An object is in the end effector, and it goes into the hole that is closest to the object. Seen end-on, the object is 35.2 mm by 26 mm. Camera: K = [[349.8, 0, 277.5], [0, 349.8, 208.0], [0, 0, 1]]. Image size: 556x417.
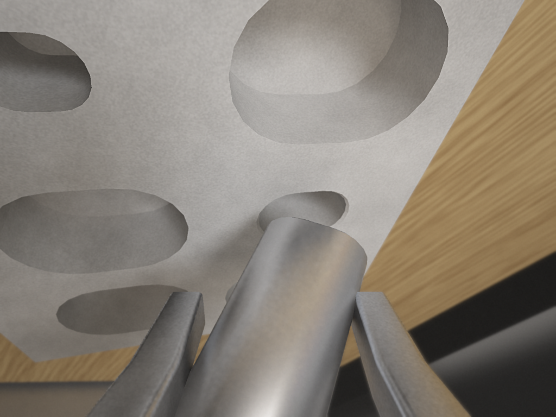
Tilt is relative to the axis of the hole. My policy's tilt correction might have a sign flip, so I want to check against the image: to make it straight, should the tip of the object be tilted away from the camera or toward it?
The tip should be tilted toward the camera.
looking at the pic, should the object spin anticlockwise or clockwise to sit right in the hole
clockwise
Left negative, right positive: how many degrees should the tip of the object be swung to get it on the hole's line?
-32.1°
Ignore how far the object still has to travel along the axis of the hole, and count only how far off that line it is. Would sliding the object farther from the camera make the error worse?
No
